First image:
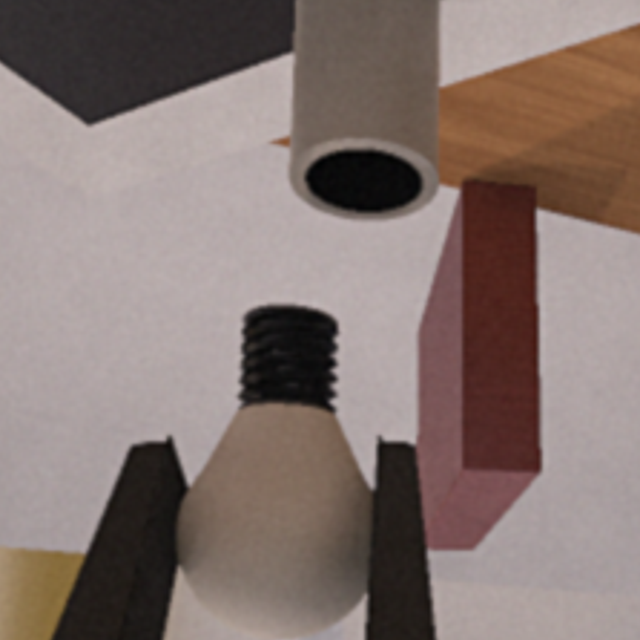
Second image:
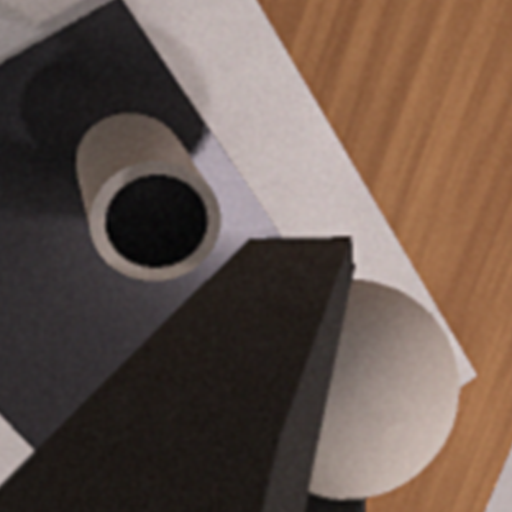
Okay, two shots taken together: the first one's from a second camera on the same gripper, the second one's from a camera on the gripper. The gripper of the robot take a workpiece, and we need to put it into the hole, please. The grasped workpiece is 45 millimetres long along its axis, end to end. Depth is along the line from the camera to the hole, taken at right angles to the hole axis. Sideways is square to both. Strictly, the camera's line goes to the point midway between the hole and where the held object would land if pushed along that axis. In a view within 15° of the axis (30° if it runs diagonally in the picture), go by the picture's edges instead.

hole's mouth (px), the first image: [364, 182]
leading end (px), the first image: [291, 319]
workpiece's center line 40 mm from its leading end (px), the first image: [278, 605]
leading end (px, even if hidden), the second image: [273, 301]
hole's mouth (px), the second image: [157, 222]
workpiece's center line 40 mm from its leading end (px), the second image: [381, 420]
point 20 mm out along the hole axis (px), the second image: [176, 263]
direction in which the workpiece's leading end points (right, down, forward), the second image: [-0.51, -0.32, 0.80]
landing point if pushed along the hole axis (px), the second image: [255, 273]
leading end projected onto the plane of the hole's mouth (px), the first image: [294, 237]

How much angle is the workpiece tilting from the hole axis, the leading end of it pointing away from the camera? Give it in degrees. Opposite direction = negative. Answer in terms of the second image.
-3

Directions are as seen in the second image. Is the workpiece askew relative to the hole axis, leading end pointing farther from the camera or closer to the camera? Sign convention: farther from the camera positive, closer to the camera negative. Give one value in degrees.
-3

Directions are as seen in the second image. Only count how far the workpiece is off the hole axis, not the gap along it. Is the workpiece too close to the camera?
No.

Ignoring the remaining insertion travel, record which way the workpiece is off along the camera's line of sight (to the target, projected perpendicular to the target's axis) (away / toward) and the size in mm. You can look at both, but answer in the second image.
Away, 15.5 mm

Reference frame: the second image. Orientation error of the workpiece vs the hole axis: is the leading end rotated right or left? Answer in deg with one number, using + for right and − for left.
-4

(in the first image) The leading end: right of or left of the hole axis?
left

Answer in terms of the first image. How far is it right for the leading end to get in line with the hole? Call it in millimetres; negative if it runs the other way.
9.2
